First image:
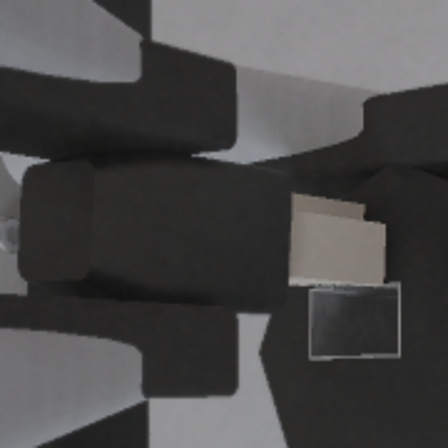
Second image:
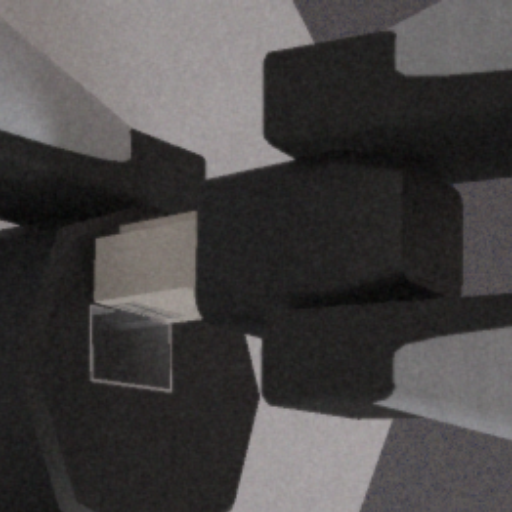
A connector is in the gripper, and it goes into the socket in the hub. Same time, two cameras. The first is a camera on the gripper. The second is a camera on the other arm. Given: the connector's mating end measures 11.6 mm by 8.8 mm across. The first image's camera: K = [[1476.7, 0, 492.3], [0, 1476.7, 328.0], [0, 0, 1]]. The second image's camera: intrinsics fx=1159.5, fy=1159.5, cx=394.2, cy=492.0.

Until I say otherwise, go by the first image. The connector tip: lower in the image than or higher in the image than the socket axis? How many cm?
higher, 0.7 cm
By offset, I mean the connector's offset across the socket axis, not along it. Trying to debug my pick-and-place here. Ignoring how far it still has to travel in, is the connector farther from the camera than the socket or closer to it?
Farther
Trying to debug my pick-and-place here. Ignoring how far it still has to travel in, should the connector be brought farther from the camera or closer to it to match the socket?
Closer
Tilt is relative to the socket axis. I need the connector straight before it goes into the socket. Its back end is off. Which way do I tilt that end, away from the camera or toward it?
Toward the camera.
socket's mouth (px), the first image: (354, 321)
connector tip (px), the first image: (347, 256)
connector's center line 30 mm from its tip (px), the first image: (122, 229)
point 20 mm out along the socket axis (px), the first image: (222, 312)
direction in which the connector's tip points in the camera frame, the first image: [0.62, 0.04, 0.78]
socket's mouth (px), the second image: (132, 350)
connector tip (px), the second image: (133, 282)
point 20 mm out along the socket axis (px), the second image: (286, 334)
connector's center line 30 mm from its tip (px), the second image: (366, 244)
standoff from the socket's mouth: 0.1 cm
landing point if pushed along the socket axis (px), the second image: (128, 283)
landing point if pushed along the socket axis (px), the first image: (351, 256)
